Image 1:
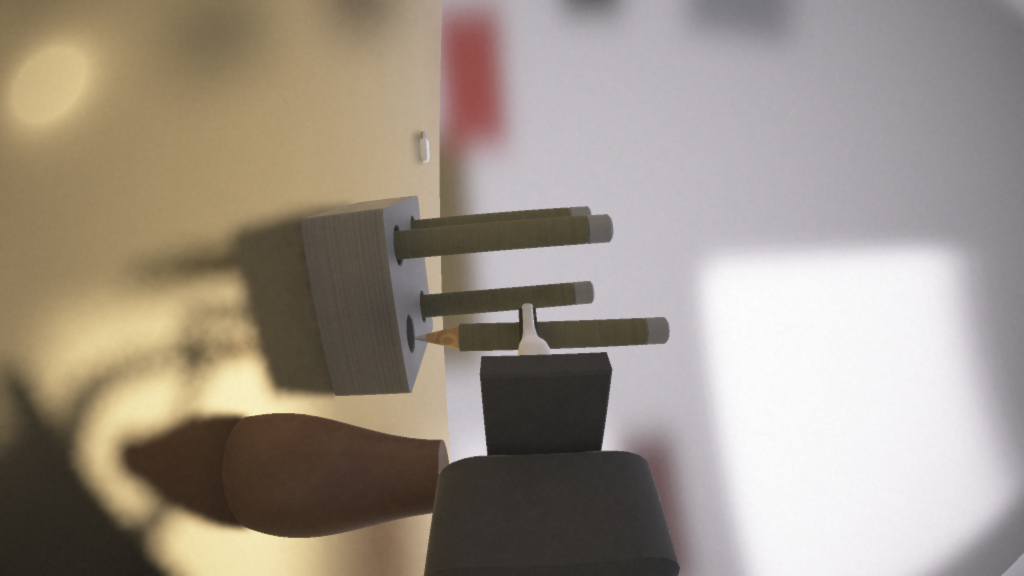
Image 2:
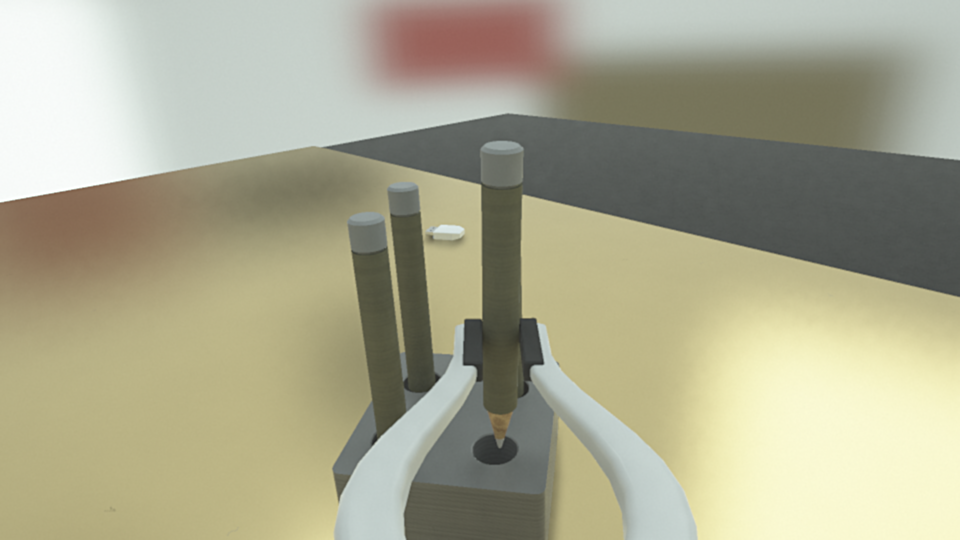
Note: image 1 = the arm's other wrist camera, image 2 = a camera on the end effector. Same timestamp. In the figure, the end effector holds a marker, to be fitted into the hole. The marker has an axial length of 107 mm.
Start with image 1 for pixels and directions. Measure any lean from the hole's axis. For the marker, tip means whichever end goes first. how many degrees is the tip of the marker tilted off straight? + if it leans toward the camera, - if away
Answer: -1.8°

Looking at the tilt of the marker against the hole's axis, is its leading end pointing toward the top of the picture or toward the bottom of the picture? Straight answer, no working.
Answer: up

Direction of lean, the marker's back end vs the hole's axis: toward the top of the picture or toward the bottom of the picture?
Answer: down
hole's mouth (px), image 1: (410, 333)
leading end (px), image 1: (415, 338)
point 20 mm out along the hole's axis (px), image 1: (457, 329)
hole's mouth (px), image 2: (494, 448)
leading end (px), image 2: (499, 446)
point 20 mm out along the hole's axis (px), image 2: (492, 401)
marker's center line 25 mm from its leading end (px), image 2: (500, 389)
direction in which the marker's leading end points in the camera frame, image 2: [0.01, 0.90, 0.44]
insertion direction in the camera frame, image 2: [0.04, 0.92, 0.39]
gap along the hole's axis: 1.7 mm
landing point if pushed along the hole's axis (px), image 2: (500, 450)
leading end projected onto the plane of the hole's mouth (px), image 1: (411, 338)
